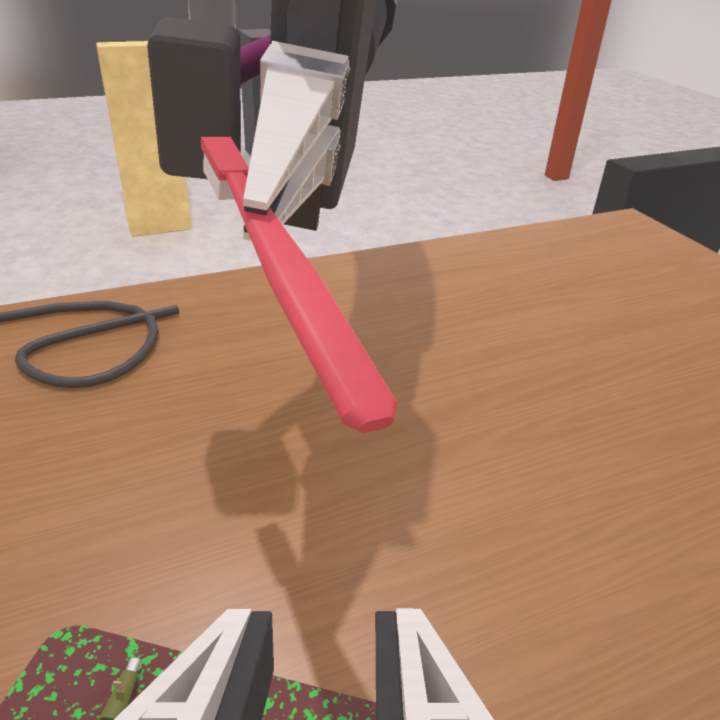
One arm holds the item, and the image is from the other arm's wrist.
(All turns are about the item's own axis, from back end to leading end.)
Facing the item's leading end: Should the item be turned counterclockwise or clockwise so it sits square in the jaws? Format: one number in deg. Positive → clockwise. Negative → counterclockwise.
-5
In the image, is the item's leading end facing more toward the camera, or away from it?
toward
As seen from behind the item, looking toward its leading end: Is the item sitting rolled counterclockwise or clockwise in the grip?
counterclockwise
